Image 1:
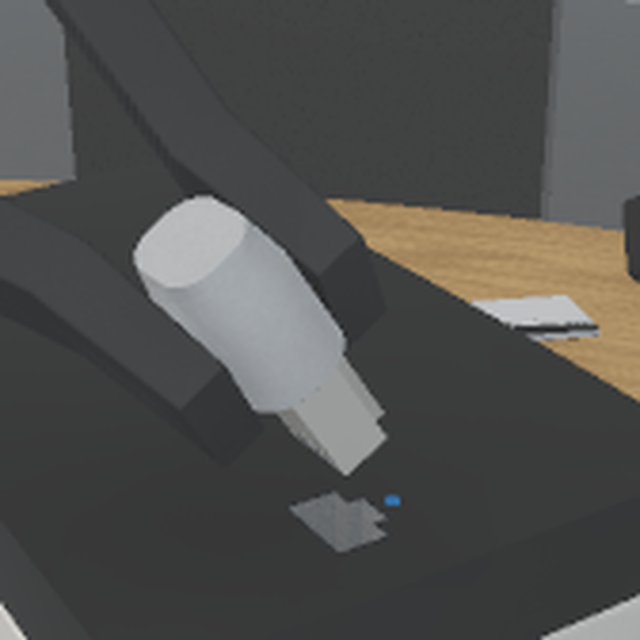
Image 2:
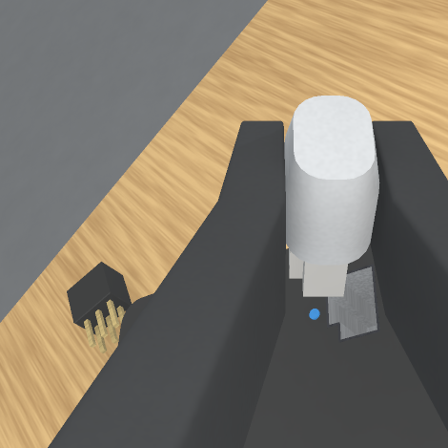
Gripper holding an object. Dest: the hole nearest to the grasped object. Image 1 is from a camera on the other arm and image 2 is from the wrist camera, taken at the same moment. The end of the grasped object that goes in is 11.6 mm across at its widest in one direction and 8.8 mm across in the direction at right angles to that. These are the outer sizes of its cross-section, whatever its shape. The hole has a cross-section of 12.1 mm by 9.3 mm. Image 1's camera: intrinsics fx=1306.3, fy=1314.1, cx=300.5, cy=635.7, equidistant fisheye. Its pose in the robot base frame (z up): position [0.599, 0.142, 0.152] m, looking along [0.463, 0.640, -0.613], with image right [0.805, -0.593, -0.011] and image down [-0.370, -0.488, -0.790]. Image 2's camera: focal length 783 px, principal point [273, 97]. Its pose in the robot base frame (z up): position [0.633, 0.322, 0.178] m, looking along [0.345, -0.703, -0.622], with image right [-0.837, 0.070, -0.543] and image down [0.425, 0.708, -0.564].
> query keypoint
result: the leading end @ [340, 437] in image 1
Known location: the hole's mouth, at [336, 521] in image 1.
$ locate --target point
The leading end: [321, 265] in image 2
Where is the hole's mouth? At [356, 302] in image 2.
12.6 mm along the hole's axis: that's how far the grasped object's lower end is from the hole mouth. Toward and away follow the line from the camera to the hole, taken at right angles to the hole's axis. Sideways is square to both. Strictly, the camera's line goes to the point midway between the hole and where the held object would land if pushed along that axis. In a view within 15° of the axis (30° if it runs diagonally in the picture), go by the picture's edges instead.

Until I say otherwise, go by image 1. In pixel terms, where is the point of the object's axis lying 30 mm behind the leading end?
[211, 269]
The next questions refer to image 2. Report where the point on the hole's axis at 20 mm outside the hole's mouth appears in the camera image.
[297, 252]
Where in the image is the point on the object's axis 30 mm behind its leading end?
[331, 155]
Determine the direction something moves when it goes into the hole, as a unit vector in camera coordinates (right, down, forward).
[0.54, 0.56, 0.62]
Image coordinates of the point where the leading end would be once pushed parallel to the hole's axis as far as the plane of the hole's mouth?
[357, 296]
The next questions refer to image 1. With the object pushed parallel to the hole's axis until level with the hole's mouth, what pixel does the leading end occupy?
[340, 526]
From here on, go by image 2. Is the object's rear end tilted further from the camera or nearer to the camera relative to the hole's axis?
Nearer
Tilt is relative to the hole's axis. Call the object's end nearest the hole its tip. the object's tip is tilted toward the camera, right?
no
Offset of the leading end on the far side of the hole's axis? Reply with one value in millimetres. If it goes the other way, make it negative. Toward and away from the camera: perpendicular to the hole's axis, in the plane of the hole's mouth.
0.7
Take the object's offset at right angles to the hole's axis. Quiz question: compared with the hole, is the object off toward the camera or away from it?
Away from it
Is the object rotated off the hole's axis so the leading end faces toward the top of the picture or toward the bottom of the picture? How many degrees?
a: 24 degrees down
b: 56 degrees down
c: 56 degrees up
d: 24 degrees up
a
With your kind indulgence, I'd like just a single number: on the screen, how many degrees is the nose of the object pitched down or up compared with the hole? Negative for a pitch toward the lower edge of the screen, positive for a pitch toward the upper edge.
-24°
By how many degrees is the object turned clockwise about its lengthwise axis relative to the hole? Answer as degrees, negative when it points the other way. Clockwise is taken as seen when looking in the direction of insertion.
0
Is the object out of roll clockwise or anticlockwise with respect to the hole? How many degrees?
0 degrees
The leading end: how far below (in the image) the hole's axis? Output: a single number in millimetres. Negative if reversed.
-0.9
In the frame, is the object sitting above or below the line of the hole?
Above
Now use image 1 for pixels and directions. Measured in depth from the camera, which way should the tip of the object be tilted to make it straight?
Toward the camera
